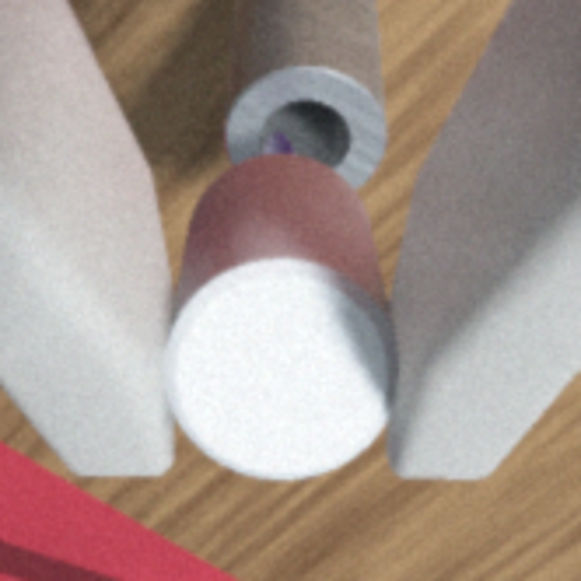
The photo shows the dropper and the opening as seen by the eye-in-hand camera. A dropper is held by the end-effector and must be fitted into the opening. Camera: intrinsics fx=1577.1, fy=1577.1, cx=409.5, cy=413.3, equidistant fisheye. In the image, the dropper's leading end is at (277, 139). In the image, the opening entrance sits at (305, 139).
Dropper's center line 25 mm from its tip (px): (278, 189)
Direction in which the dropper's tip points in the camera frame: [-0.08, -0.39, 0.92]
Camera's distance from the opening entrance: 20.0 cm
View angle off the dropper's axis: 13 degrees
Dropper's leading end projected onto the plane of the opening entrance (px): (278, 128)
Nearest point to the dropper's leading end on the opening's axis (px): (305, 150)
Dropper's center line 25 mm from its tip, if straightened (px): (274, 255)
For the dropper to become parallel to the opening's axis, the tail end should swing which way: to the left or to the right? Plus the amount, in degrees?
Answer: 1 degree left
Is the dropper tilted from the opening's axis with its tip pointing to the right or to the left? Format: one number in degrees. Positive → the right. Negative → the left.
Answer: -1
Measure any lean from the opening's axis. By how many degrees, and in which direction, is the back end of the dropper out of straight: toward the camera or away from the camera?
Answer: 18°, toward the camera
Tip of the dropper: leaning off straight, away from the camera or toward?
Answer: Away
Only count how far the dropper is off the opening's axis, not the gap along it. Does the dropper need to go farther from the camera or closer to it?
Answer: Farther from the camera, by 1.6 mm.
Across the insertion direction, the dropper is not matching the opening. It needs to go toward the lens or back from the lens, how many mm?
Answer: Back from the lens, 1.6 mm.
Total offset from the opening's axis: 3.8 mm
